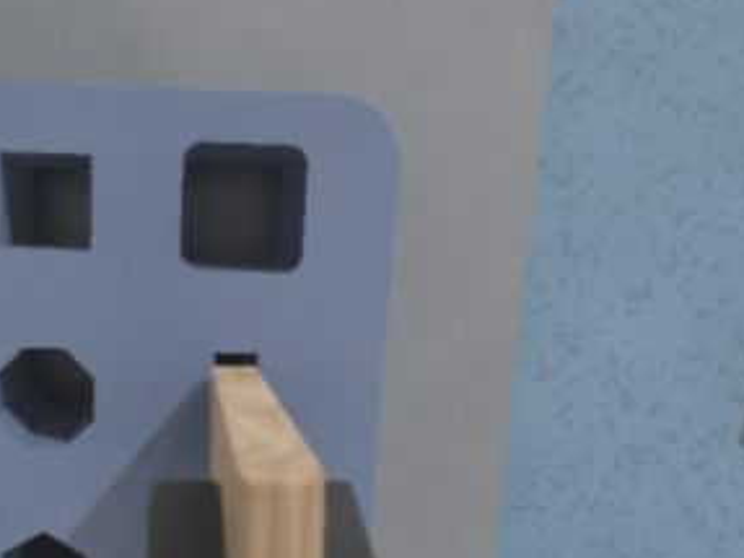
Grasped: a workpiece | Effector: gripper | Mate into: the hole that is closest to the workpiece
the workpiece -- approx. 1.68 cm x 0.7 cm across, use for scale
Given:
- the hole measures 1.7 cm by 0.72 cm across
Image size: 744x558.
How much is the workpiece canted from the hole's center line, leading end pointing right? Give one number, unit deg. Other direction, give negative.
0
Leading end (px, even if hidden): (232, 418)
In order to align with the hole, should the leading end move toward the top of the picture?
Yes
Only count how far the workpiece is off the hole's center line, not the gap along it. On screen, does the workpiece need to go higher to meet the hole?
Yes
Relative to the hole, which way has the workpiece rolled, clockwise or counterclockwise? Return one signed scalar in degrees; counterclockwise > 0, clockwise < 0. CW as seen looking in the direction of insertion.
2
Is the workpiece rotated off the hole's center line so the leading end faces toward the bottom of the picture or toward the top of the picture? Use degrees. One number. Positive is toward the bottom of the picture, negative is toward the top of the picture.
1
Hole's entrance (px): (233, 405)
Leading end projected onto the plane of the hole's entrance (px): (232, 417)
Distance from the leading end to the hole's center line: 2.0 mm
